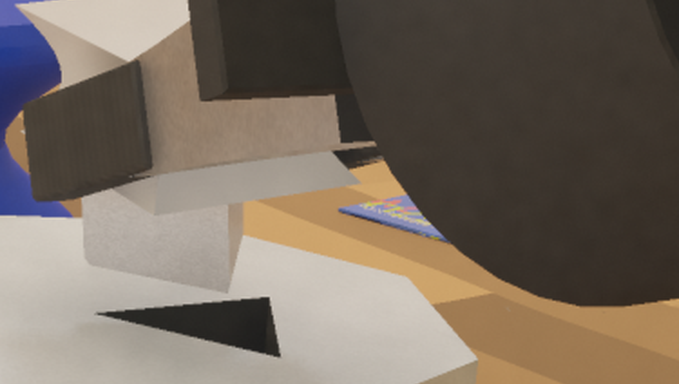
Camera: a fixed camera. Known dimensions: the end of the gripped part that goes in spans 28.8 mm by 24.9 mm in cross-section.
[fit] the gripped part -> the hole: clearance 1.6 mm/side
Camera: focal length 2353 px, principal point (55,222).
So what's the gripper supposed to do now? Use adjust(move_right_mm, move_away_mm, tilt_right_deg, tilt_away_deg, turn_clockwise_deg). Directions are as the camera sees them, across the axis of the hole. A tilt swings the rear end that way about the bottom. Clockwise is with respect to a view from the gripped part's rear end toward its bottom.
adjust(5.3, -2.4, 6, 3, -7)
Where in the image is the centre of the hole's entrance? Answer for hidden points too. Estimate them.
(214,321)
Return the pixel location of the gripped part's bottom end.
(185,265)
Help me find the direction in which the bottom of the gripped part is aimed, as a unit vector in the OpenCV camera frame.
[0.04, 0.96, 0.29]
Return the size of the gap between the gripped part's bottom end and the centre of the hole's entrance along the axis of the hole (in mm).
8.3
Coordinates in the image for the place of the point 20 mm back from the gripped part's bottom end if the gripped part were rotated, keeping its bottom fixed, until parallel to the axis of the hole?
(195,145)
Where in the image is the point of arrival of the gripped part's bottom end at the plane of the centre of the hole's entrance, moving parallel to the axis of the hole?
(182,314)
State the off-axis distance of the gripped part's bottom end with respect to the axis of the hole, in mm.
5.8
